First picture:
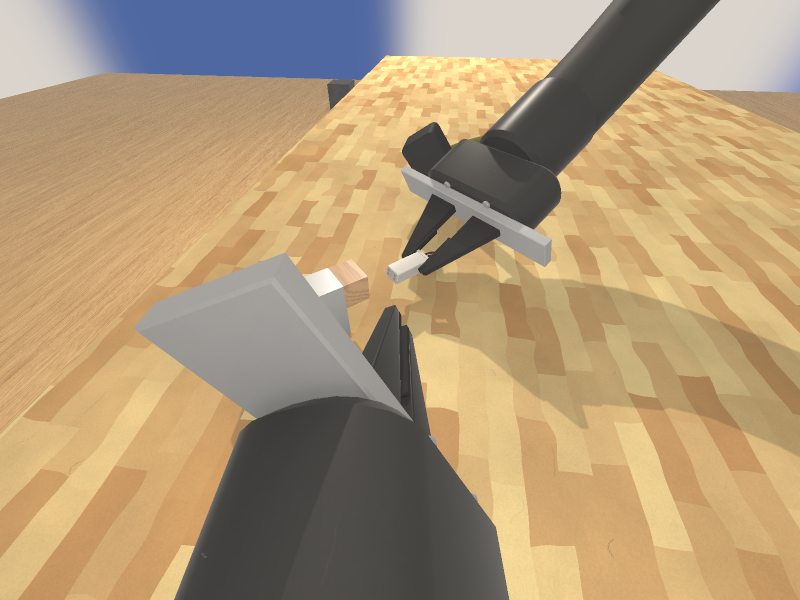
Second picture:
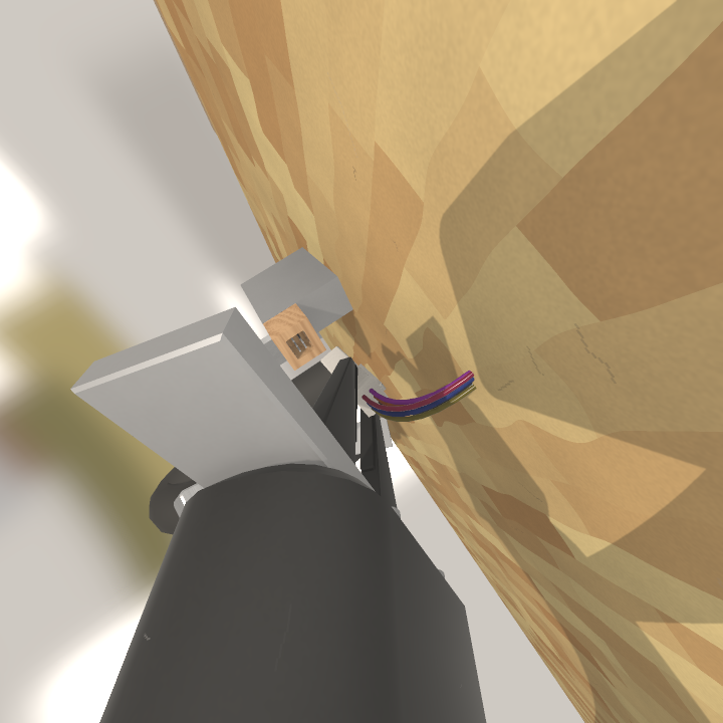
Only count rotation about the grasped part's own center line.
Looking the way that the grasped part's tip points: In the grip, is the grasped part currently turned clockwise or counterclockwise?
counterclockwise
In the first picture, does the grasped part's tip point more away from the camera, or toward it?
toward
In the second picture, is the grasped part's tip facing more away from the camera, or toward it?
away
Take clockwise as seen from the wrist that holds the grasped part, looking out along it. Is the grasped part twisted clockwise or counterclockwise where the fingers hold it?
counterclockwise
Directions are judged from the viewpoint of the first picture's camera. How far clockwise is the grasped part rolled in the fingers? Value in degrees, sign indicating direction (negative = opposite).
+7
